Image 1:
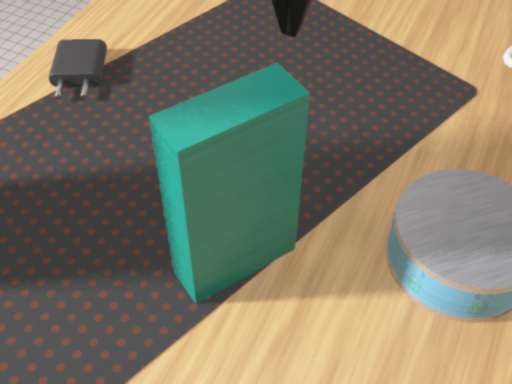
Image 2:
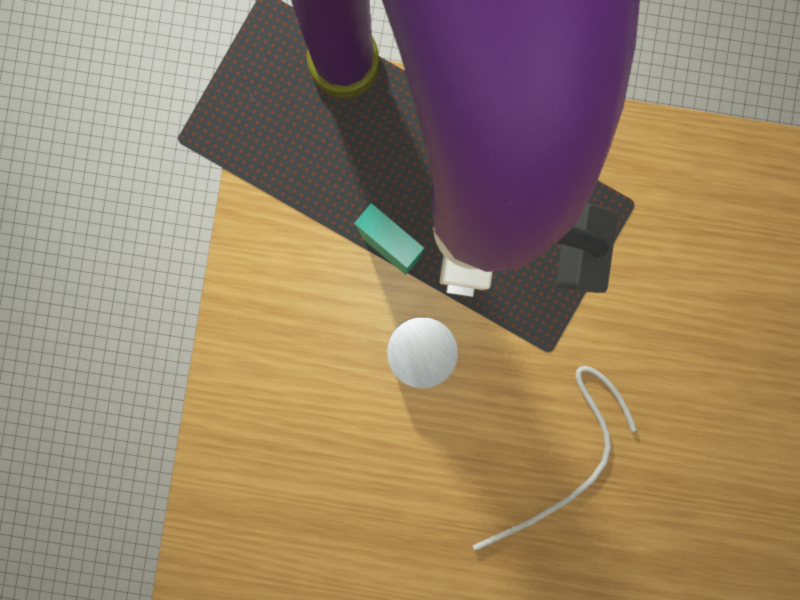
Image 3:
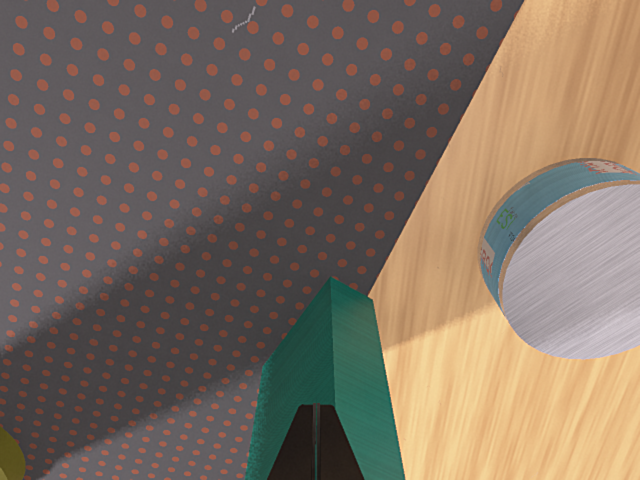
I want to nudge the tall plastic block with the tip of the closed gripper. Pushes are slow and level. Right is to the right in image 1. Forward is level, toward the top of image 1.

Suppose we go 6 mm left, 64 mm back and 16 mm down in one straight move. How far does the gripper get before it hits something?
About 31 mm
